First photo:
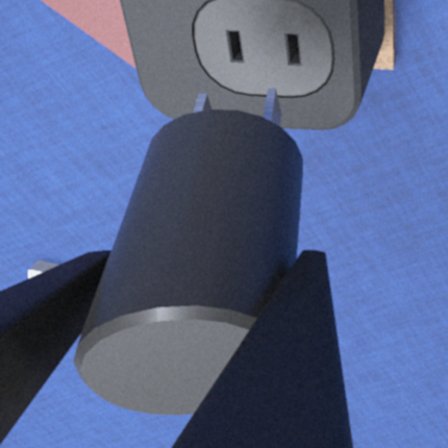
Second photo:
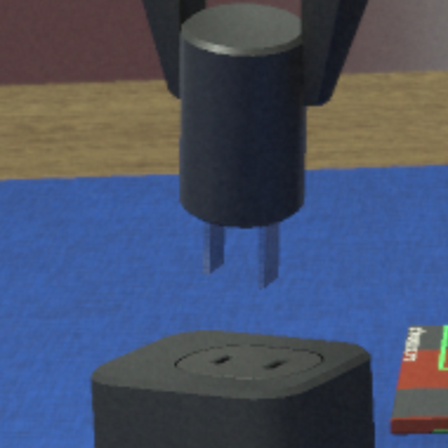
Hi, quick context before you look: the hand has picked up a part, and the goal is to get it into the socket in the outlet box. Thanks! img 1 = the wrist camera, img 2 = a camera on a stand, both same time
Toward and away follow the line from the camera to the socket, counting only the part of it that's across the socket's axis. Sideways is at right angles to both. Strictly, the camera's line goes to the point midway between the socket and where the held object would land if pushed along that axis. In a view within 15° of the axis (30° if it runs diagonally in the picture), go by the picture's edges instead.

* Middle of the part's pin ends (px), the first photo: [241, 102]
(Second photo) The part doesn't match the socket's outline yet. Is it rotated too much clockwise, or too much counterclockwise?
It's rotated too much counterclockwise.
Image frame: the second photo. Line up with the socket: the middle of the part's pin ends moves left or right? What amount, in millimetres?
0.8 mm right
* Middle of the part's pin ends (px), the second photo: [240, 276]
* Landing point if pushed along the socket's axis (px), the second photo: [245, 365]
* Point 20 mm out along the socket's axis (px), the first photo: [231, 90]
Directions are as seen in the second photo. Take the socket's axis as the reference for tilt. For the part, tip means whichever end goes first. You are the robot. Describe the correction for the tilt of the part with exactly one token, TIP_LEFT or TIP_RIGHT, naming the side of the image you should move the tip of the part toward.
TIP_RIGHT
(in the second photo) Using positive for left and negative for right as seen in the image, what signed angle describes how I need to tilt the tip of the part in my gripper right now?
-4°
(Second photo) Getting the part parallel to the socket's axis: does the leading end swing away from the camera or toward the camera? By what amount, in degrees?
14° toward
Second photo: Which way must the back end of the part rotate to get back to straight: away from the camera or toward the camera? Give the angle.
Away from the camera, 14°
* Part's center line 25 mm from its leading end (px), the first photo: [222, 195]
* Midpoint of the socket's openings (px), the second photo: [249, 361]
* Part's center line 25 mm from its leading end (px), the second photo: [242, 166]
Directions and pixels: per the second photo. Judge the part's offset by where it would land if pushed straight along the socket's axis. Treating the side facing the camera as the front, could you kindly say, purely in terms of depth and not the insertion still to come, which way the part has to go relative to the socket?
Toward the back
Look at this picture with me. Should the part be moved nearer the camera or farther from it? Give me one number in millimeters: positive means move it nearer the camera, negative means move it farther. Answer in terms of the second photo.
-3.3 mm
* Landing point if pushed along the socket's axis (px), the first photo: [270, 61]
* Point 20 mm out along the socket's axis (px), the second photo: [244, 267]
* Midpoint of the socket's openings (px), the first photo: [264, 48]
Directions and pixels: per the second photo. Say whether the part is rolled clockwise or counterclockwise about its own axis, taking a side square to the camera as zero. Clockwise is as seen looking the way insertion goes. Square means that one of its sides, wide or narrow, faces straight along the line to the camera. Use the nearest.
Clockwise
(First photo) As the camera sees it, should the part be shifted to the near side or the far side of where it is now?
the near side
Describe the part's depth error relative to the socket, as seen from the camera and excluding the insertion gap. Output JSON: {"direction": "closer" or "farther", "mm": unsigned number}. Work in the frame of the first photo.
{"direction": "farther", "mm": 2.0}
